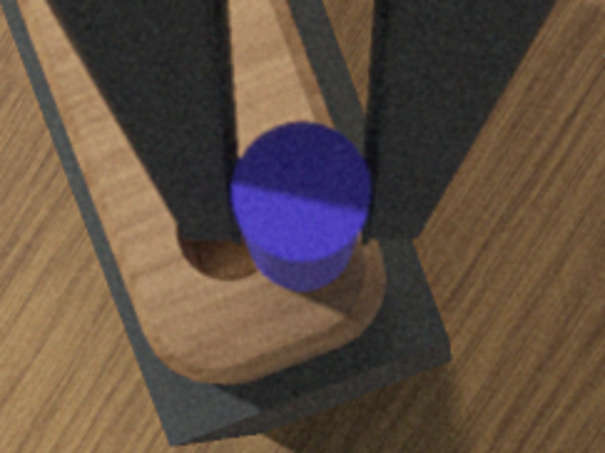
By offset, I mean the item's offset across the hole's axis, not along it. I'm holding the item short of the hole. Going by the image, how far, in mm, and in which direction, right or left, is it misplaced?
7.4 mm, right
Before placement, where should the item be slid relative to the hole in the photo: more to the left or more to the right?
It should be slid more to the left.
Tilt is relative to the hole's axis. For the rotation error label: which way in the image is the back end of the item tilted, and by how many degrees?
Right, 6°
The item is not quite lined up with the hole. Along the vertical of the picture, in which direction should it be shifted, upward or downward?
Upward
